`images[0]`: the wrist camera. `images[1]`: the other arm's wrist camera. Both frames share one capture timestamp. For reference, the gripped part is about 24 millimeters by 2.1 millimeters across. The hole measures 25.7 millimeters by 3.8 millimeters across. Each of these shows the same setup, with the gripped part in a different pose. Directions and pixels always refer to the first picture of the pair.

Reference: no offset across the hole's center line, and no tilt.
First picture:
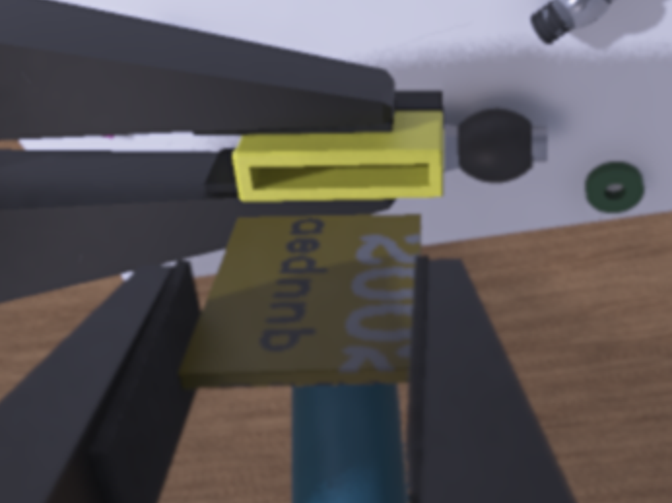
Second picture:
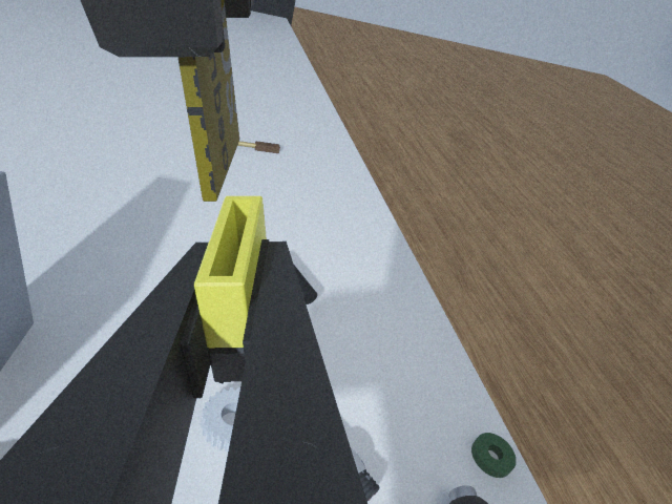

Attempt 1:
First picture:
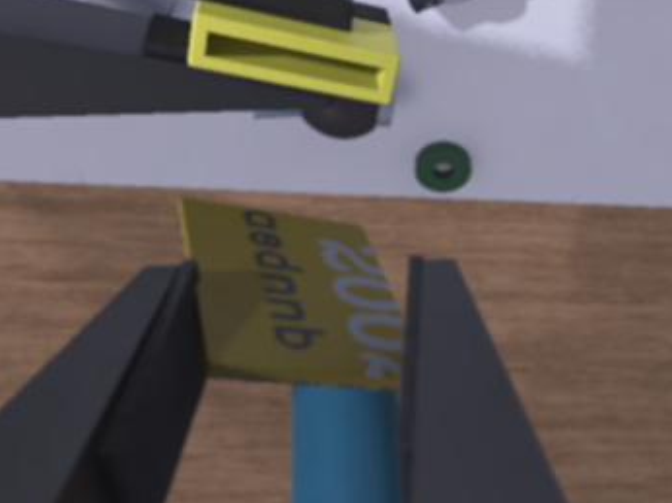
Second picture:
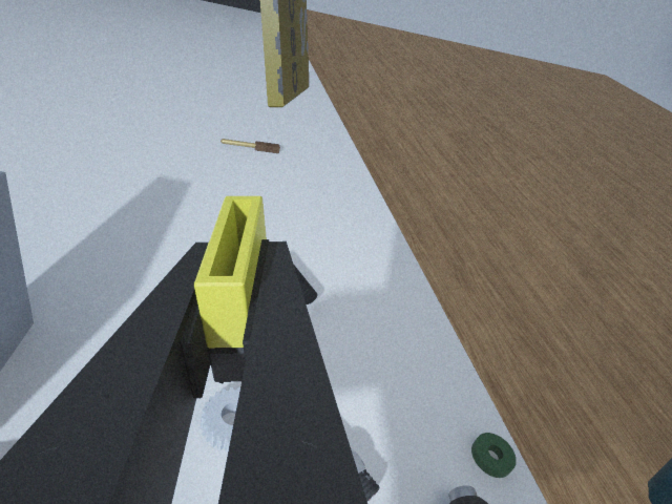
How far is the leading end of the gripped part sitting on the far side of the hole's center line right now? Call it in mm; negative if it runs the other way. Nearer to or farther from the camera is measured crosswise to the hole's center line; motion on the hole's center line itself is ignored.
+12

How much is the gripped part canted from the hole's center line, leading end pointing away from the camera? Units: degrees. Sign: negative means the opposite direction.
-0.8

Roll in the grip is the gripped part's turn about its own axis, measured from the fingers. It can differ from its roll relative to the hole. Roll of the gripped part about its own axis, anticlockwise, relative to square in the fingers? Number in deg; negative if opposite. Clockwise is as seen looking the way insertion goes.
-23.5

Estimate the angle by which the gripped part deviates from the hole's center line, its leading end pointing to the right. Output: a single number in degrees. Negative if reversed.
-9.9

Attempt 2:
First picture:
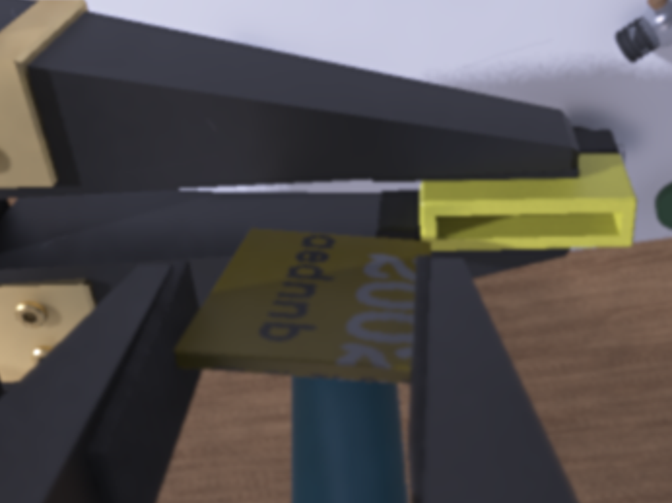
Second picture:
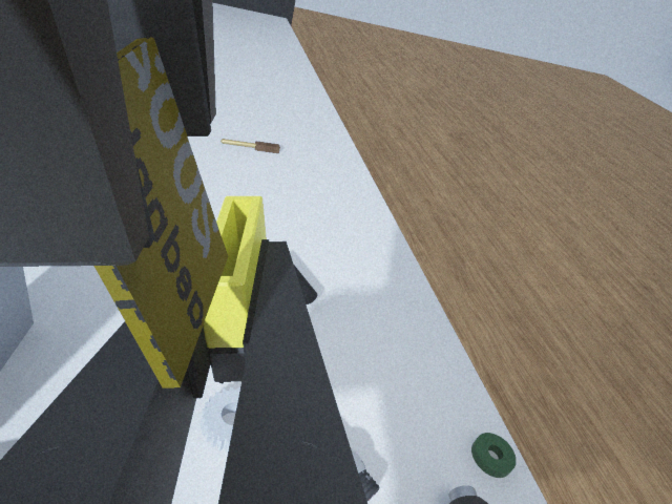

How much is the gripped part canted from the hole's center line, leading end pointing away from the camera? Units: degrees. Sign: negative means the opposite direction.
+7.8

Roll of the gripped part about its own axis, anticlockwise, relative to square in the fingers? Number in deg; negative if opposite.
-4.8

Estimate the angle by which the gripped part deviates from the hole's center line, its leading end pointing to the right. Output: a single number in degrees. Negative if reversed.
+3.1

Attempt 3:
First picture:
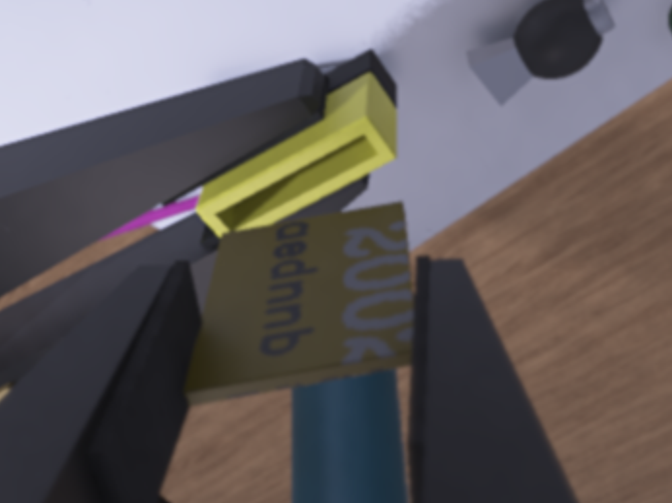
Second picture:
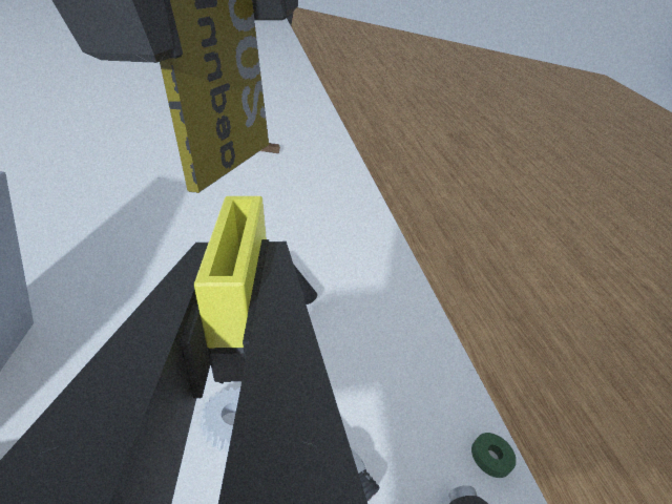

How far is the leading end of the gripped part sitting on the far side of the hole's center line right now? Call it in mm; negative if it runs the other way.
-2

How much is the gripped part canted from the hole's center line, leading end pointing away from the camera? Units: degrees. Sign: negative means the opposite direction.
+4.9

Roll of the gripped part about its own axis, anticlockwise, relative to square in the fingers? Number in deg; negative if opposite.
+7.6

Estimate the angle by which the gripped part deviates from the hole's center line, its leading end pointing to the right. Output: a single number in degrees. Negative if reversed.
-1.3
